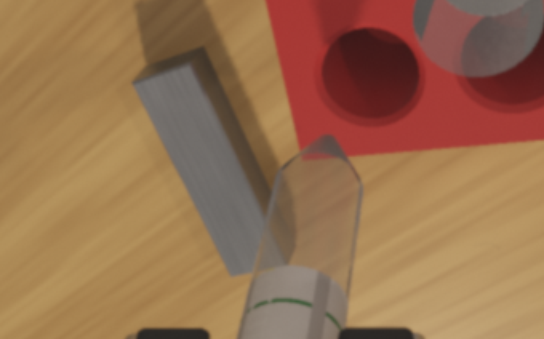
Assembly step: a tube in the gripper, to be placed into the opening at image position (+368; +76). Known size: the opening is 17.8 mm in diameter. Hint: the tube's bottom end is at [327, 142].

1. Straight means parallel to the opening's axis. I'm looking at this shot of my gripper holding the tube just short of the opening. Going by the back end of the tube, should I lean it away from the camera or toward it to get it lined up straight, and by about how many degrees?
Toward the camera, 5.0°
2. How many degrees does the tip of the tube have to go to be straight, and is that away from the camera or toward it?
5.0°, away from the camera
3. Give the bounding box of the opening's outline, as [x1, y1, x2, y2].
[320, 29, 418, 121]
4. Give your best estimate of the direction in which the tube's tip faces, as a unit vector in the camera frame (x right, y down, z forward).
[0.20, -0.67, 0.71]
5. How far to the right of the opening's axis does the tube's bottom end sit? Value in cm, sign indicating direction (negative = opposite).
-0.2
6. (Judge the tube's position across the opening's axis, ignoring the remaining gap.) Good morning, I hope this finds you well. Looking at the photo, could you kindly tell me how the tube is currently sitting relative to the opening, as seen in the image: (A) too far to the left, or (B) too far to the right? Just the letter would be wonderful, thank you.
A
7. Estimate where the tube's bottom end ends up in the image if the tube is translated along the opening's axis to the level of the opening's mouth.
[336, 121]
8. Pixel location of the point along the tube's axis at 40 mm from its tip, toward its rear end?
[298, 297]
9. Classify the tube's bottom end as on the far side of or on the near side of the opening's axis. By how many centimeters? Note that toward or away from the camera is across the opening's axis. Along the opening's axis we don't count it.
Far side, 1.1 cm
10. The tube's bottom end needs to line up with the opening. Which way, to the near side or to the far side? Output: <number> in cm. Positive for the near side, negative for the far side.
1.1
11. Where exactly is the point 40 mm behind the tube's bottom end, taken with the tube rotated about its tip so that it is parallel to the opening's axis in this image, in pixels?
[272, 269]
